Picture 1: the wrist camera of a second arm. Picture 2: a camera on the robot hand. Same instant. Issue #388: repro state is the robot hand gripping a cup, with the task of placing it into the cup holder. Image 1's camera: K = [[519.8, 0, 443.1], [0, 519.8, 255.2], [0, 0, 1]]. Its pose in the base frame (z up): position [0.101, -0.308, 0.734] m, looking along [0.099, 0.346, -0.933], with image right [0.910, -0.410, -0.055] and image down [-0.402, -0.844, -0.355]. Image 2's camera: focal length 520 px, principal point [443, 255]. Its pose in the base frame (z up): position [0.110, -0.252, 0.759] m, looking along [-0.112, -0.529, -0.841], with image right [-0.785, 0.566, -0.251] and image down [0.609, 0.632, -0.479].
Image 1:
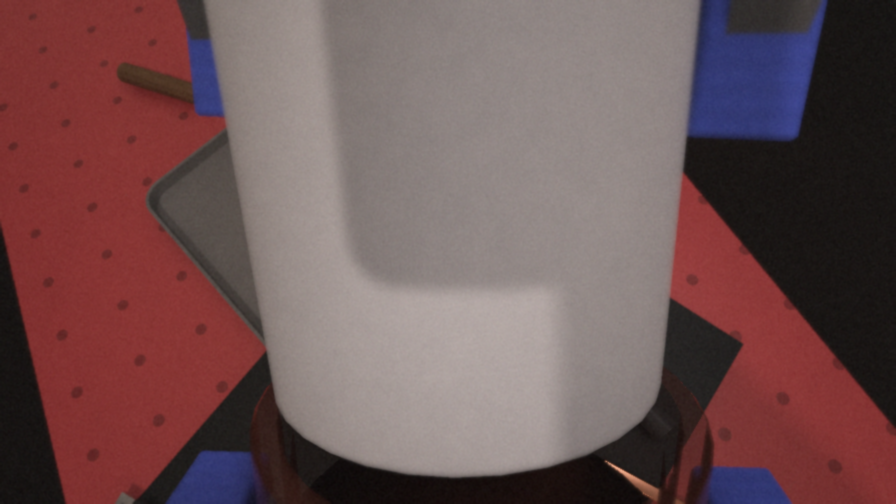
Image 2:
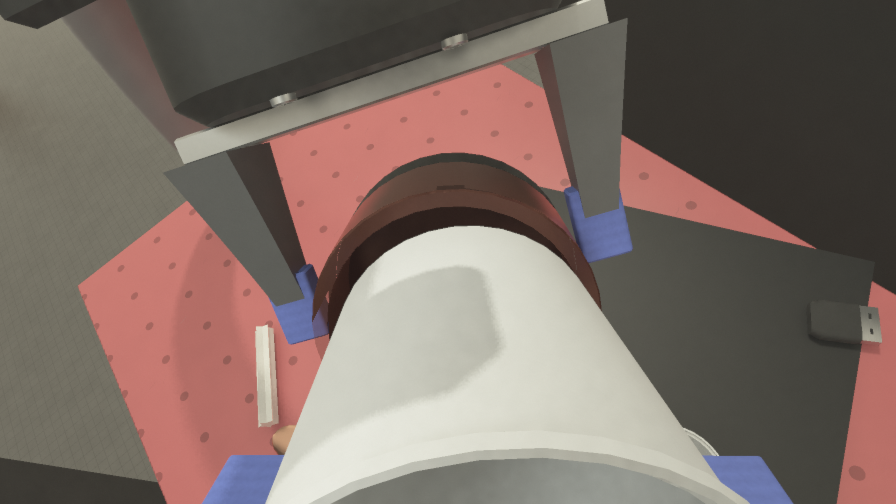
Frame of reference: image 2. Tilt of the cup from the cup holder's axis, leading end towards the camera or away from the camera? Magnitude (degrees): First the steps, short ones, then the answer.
Leading end at [467, 347]
30 mm back along its center line: [478, 449]
If it were straight, that would be at [471, 449]
The difference has a component of 0.1 px away from the camera
At about 4.92 px/mm, that's 0.1 / 4.92 = 0.0 mm
Its tail end leans asin(0.0 / 30) = 0° that way
So: 0°

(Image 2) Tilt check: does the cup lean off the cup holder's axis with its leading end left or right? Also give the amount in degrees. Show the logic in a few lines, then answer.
Leading end at [467, 347]
30 mm back along its center line: [478, 449]
If it were straight, that would be at [471, 449]
The difference has a component of 7.1 px right
At about 6.28 px/mm, that's 7.1 / 6.28 = 1.1 mm
Its tail end leans asin(1.1 / 30) = 2° that way, so its leading end points left
So: Left, 2°

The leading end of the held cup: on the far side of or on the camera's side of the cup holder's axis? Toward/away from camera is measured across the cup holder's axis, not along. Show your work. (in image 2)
Image 2: leading end at [467, 347], cup holder at [456, 330]
Image 1: leading end at [463, 353], cup holder at [475, 389]
Let g be the gap along the axis, d the offset away from image 2's camera, and s the offset to the right in image 2
s ≈ 2.2 mm
In image 2 it looks 3.7 mm out along the axis: 0.51 g + 0.86 d - 0.02 s = 3.7
In image 1 it looks 5.3 mm out along the axis: 0.86 g + 0.49 d + 0.13 s = 5.3
Solving: g = 5.1 mm, d = 1.4 mm
So: Far side

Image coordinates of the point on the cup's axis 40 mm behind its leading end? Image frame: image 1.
[452, 73]

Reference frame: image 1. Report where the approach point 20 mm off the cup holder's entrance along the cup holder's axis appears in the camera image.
[476, 262]

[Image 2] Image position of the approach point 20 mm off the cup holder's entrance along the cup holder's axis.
[456, 385]

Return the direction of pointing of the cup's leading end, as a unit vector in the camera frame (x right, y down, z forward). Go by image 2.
[-0.02, -0.38, 0.93]

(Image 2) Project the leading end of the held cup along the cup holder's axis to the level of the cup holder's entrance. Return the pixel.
[466, 335]

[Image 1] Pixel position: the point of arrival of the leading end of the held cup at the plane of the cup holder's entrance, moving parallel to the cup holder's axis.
[463, 383]
